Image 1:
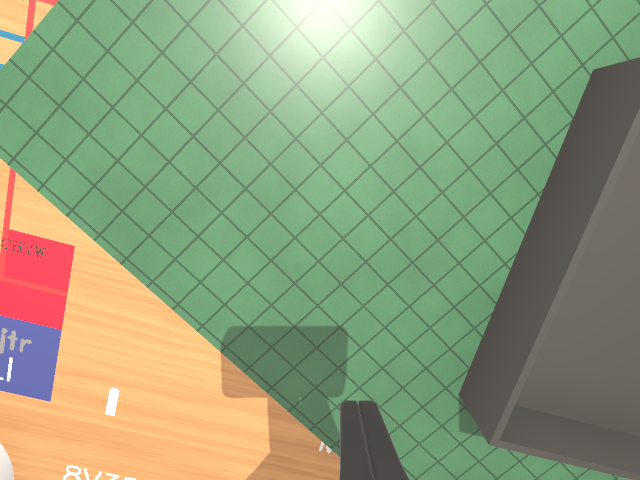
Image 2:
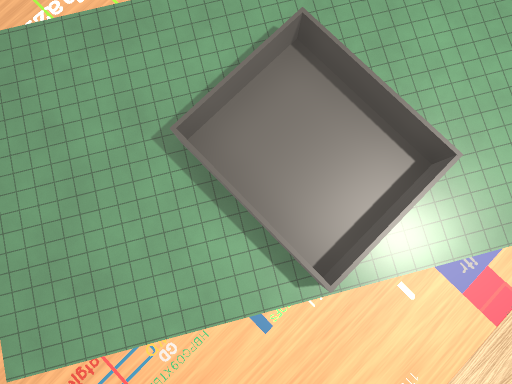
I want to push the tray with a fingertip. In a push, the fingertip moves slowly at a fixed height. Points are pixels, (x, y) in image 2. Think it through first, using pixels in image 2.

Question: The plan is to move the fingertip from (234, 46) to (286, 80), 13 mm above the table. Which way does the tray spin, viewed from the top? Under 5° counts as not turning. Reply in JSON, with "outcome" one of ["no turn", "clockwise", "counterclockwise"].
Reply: Center of mass: (310, 150)
Looking along the push, its line passes 45 mm left of the center of mass.
Pushing on the left turns it clockwise.
Answer: {"outcome": "clockwise"}
